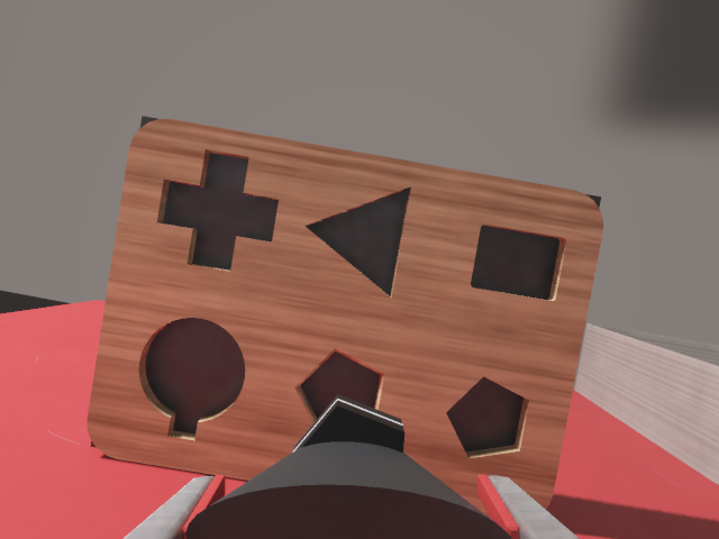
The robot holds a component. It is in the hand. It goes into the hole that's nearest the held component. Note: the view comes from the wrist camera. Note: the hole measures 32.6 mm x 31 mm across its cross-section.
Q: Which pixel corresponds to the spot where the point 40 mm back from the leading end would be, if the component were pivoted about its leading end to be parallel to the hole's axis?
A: (352, 526)
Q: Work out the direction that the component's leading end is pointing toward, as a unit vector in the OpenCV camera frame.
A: [-0.01, -0.04, 1.00]
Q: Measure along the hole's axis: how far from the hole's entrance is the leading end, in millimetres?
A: 67 mm
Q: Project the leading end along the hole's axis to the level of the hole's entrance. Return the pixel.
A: (352, 382)
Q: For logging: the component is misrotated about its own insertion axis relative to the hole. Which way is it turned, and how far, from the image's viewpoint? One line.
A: counterclockwise 6 degrees
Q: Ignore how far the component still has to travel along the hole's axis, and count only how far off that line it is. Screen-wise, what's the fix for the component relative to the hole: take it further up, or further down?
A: Take it further down on the screen.
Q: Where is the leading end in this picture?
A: (352, 447)
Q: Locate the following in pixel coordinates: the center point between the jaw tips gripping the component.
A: (351, 484)
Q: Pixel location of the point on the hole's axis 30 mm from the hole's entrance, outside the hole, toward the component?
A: (340, 420)
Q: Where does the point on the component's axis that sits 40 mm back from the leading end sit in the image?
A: (351, 525)
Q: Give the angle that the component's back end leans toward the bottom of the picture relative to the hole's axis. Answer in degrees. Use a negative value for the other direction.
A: 0
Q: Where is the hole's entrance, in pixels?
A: (341, 395)
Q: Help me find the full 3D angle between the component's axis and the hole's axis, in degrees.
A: 0°
